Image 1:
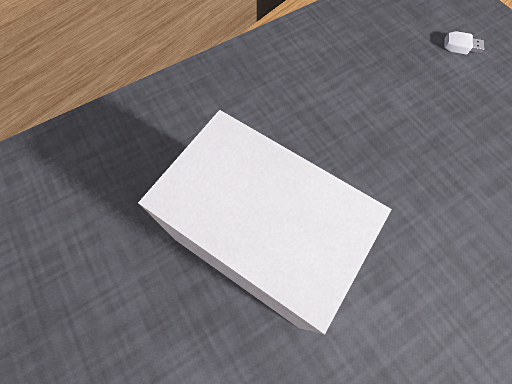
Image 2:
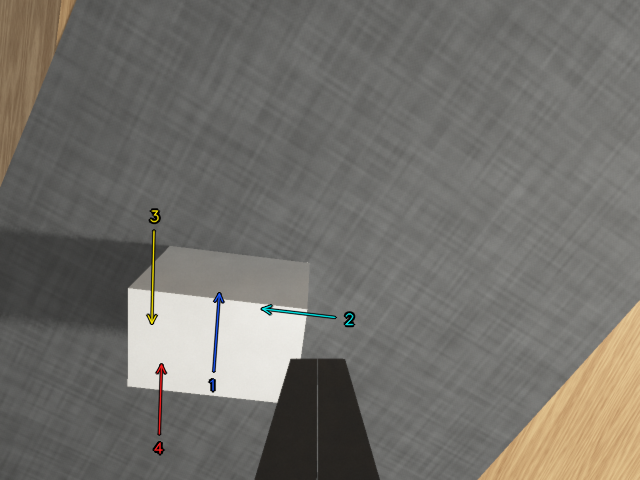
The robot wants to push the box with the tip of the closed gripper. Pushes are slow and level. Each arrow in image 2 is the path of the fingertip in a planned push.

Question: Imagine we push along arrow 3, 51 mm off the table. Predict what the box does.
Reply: It slides, and turns counterclockwise by about 30° (seen from above).
